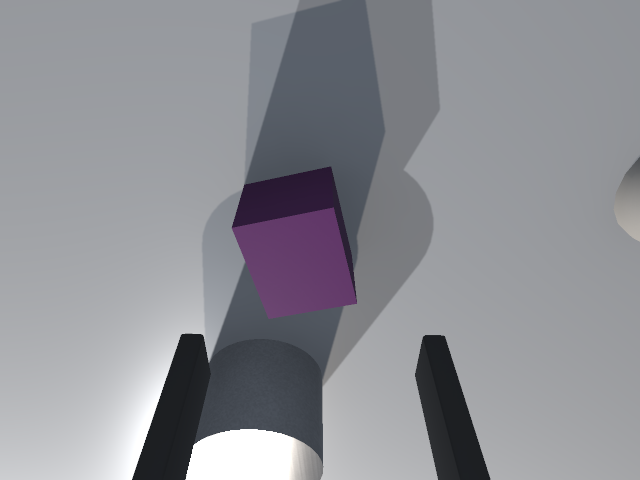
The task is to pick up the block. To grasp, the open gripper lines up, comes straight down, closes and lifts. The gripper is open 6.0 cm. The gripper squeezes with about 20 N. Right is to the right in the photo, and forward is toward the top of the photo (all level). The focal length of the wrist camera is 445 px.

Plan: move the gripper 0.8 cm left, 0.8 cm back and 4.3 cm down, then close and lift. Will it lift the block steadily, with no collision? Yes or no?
No
